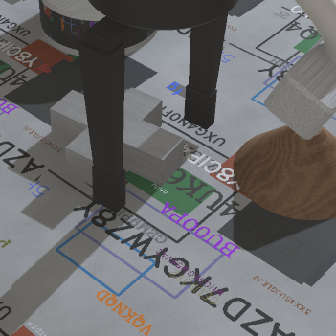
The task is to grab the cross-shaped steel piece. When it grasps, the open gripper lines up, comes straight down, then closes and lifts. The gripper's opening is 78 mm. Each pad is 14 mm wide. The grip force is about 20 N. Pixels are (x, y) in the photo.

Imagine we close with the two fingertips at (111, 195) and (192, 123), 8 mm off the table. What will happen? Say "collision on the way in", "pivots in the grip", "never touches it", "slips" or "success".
success
